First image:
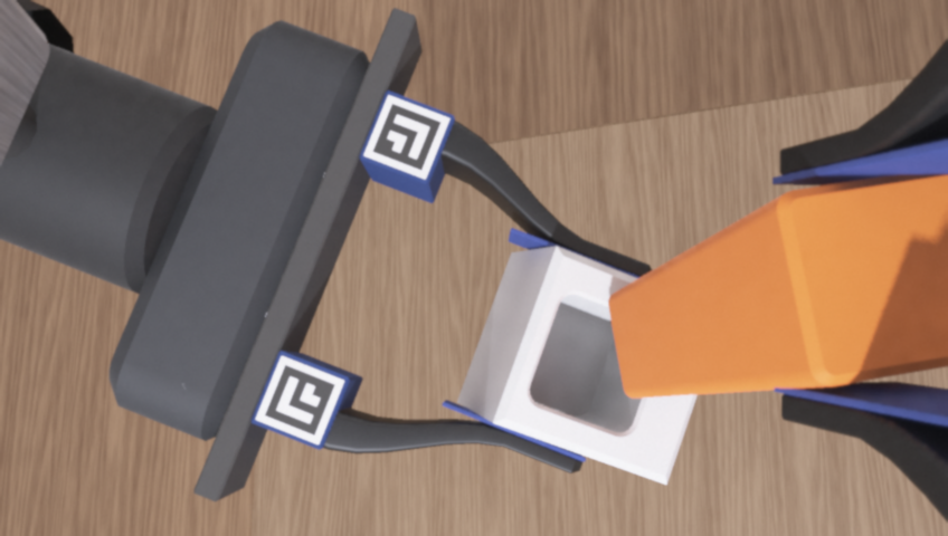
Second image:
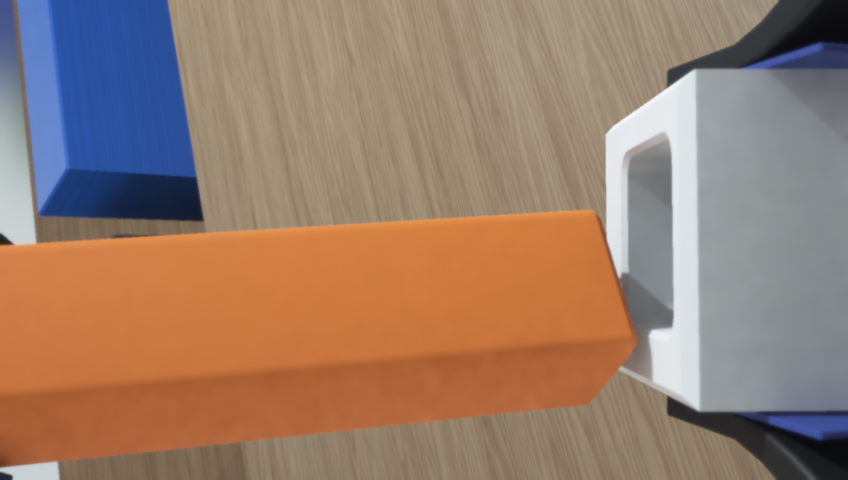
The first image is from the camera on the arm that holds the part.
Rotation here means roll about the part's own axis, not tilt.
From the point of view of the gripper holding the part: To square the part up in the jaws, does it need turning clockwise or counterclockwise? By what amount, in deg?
9 deg clockwise
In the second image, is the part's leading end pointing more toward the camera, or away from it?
away
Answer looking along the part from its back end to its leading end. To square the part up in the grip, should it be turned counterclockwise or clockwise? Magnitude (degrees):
9 deg clockwise
